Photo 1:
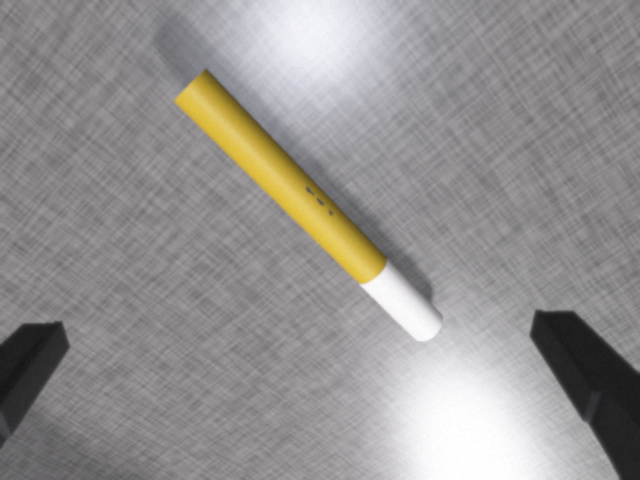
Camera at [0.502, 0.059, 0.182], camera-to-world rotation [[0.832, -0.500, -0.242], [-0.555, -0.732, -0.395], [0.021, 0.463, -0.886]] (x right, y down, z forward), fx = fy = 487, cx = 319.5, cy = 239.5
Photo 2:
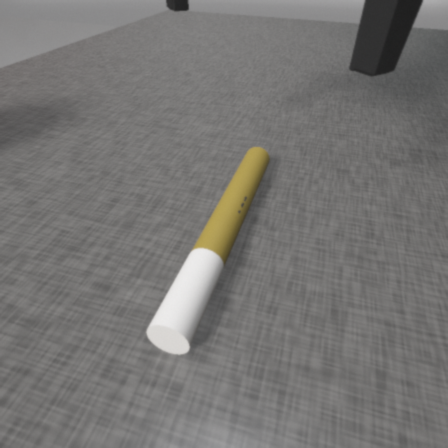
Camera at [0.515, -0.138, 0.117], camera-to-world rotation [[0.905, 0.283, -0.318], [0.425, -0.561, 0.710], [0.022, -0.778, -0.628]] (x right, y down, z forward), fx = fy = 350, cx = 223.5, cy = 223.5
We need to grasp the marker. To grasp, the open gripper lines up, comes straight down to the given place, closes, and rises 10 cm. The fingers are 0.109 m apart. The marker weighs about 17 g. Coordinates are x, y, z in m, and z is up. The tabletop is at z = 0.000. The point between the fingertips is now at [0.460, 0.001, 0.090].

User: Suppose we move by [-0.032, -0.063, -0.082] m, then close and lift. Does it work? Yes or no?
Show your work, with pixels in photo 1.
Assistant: Open fingertips: [204, 342] and [445, 337]
Their height above the table: 0.009 m
Way in: clear.
The fingers overlap it by 0.007 m from their tips.
They only catch its edge, so the first finger pushes it aside.
Answer: No

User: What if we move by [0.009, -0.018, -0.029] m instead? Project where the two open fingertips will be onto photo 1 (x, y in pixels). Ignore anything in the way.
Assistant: [177, 298] and [544, 289]

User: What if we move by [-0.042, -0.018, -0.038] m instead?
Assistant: [69, 354] and [391, 346]

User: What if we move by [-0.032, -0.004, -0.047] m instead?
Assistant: [70, 297] and [391, 290]

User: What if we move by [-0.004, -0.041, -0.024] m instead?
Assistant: [191, 377] and [538, 368]

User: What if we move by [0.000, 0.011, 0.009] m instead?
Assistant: [7, 327] and [529, 314]

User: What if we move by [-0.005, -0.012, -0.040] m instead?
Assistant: [140, 284] and [480, 276]
